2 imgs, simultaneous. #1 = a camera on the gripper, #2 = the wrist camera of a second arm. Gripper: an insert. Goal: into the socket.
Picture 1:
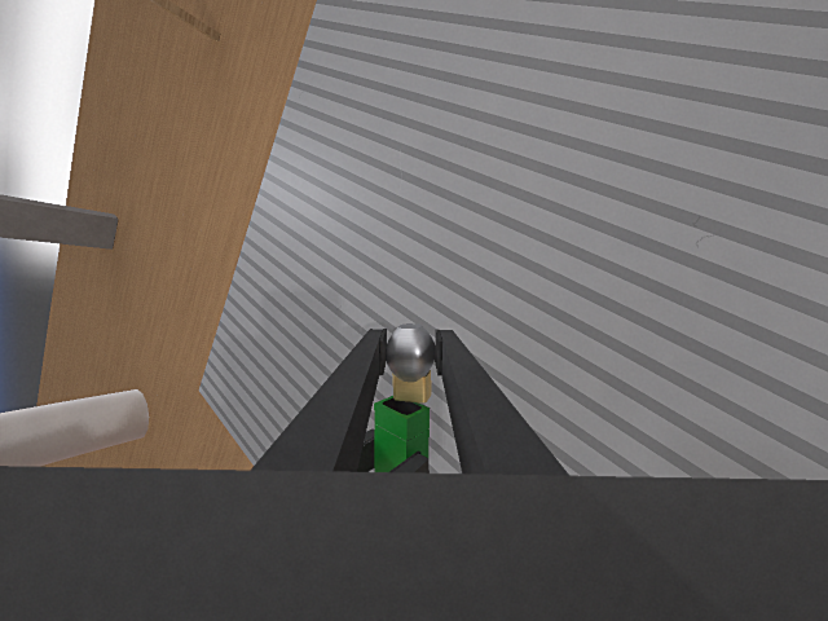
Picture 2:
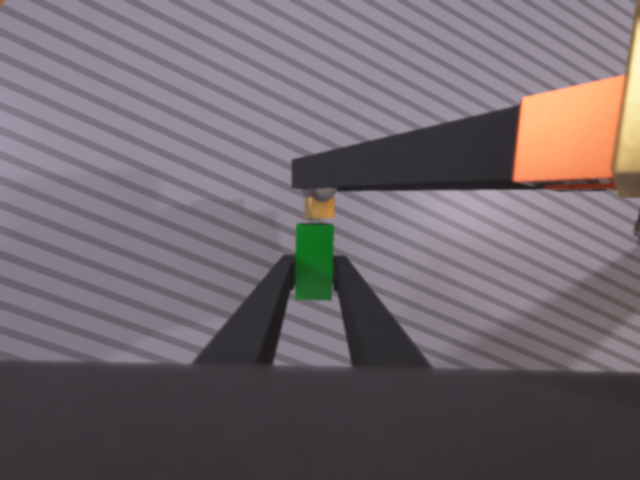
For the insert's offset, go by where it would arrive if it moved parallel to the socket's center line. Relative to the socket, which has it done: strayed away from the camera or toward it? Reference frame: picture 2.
away

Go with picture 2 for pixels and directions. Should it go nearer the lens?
Yes

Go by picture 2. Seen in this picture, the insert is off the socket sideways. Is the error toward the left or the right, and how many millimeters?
Toward the right, 2.5 mm

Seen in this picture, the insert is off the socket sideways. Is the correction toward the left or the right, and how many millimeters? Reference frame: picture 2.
Toward the left, 2.5 mm

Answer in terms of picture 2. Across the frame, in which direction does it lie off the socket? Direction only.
right
